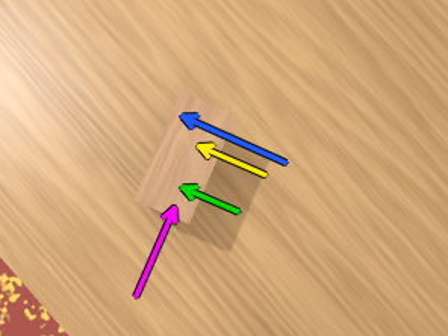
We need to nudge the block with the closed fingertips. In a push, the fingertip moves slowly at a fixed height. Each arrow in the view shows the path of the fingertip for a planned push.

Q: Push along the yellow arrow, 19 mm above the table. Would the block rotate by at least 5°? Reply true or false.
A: true
